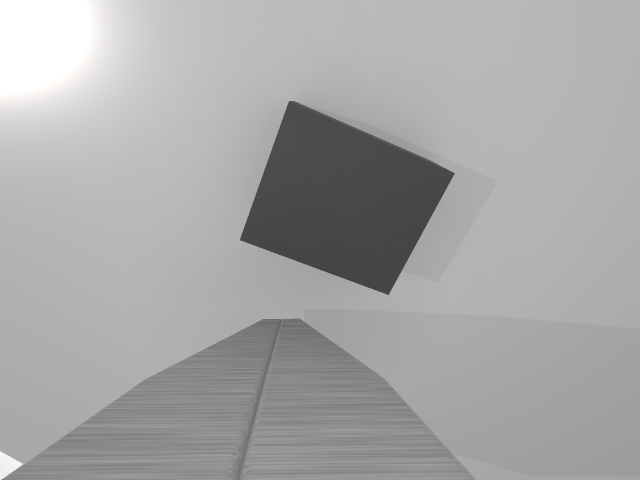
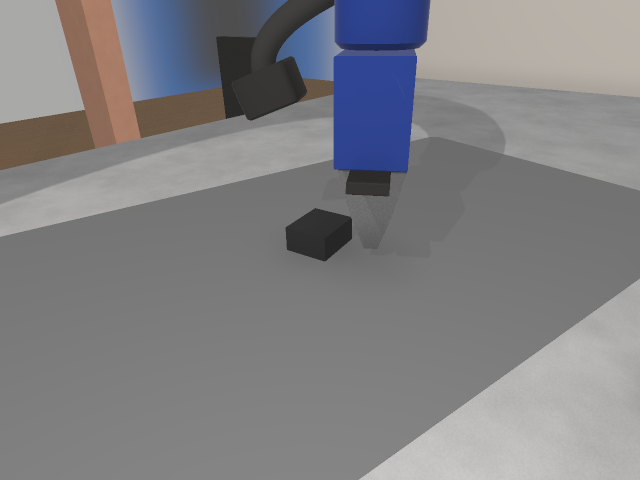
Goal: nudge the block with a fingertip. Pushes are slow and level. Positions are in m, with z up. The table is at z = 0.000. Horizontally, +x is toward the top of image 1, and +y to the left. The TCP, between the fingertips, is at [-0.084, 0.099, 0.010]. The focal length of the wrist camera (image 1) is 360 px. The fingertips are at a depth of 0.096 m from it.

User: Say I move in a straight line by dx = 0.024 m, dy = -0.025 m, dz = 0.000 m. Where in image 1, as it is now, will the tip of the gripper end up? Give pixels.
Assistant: [382, 247]

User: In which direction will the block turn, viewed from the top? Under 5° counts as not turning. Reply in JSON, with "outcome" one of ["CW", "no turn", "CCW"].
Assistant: {"outcome": "CCW"}

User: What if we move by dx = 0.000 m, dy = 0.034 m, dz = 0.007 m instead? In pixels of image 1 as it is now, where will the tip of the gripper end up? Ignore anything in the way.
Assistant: [143, 347]

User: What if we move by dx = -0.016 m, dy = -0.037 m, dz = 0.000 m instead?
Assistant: [414, 378]
